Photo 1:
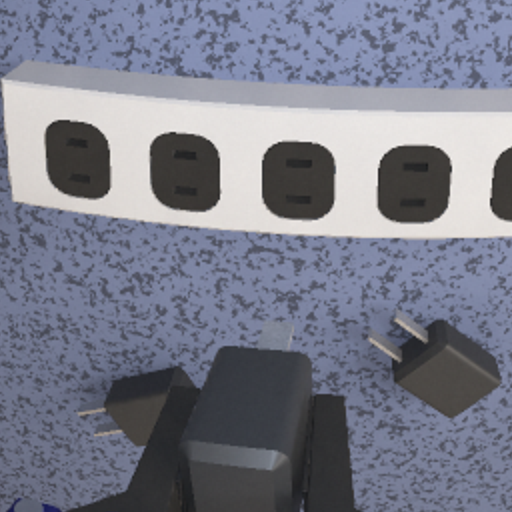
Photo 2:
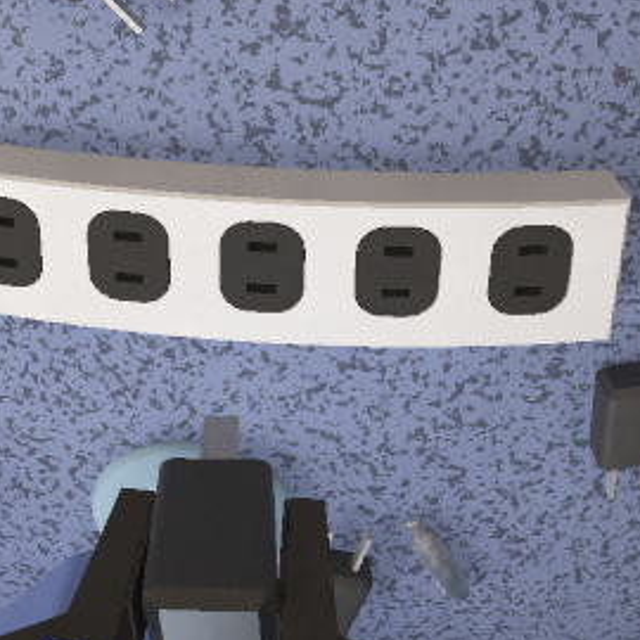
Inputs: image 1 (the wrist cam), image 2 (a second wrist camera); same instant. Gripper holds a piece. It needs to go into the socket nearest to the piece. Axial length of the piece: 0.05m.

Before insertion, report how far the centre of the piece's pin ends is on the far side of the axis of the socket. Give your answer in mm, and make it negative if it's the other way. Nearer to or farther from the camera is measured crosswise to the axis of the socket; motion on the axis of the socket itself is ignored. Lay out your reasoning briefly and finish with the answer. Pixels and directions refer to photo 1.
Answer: Photo 1: tip at [280, 346], socket at [298, 181]
Photo 2: tip at [223, 442], socket at [261, 268]
Let g be the gap along the axis, d the offset away from photo 1's camera, and s the offset to the right in photo 1
s ≈ 1.6 mm
In photo 1 it looks 38.0 mm out along the axis: 0.45 g + 0.89 d - 0.01 s = 38.0
In photo 2 it looks 34.9 mm out along the axis: 0.47 g - 0.88 d + 0.02 s = 34.9
Solving: g = 79.2 mm, d = 2.7 mm
Answer: +2.7
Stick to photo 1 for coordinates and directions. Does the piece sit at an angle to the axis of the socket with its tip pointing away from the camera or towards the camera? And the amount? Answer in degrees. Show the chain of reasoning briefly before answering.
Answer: If it were straight, the piece would be seen about 39° from end-on
It's seen about 37° from end-on
Its tail end leans 39 - 37 = 2° towards the camera, so its tip points away from the camera
Answer: 2° away
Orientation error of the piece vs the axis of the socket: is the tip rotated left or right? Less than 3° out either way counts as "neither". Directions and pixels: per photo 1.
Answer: Right
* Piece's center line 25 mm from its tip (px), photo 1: [260, 416]
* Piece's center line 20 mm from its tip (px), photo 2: [219, 515]
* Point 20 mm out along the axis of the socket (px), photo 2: [255, 305]
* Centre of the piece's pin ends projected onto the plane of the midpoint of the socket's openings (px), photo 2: [256, 258]
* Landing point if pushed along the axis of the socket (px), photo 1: [302, 190]
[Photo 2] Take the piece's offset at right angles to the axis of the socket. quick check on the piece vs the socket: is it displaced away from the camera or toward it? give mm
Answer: toward the camera, 2.7 mm
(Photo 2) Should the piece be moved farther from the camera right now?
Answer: Yes
